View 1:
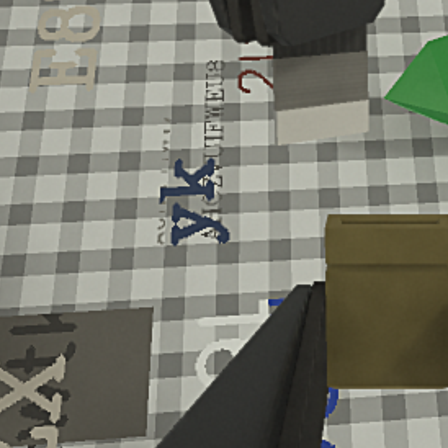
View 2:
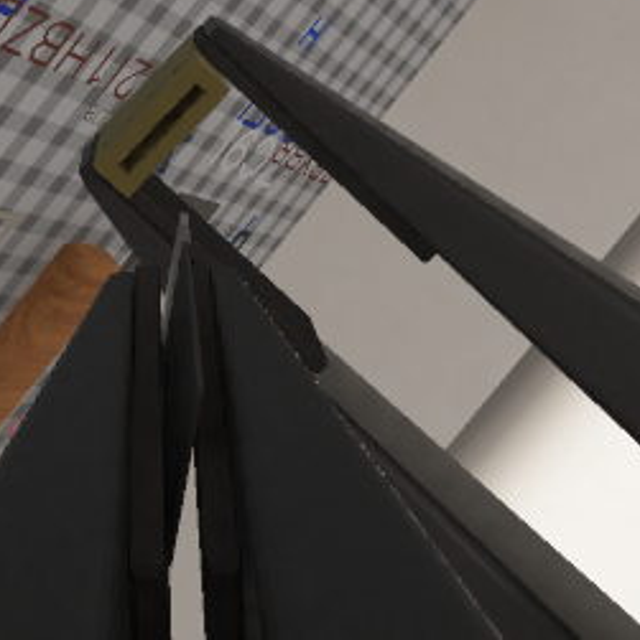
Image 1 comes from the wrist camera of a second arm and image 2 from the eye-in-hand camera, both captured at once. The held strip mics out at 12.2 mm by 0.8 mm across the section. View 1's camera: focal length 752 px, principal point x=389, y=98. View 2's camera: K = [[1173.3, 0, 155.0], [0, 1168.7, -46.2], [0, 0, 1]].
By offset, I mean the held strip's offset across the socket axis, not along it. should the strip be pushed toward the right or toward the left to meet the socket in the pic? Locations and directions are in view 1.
toward the right
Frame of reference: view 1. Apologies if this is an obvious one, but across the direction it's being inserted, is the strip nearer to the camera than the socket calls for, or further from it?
nearer
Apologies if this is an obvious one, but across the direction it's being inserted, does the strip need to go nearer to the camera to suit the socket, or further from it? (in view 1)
further
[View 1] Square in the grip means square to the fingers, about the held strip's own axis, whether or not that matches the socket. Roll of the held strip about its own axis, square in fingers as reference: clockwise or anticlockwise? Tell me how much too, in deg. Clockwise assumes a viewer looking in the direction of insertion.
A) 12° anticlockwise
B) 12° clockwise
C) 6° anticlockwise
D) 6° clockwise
B
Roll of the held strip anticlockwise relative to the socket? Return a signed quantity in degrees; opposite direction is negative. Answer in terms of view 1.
+33
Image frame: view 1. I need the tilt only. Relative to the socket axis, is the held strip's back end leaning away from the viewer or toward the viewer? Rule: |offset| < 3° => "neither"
neither
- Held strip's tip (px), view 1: x=323, y=137
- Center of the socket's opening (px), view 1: x=389, y=221
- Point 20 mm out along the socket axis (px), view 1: x=389, y=74
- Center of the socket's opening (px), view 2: x=161, y=128
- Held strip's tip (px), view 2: x=173, y=271
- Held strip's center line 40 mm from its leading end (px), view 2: x=183, y=459
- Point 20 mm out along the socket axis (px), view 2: x=162, y=169
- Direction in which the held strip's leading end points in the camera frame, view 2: [0.00, -0.05, 1.00]
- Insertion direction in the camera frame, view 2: [0.00, -0.05, 1.00]
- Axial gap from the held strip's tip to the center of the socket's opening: 13.8 mm
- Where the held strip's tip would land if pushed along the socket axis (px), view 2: x=171, y=232
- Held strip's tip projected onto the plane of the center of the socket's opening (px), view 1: x=325, y=246
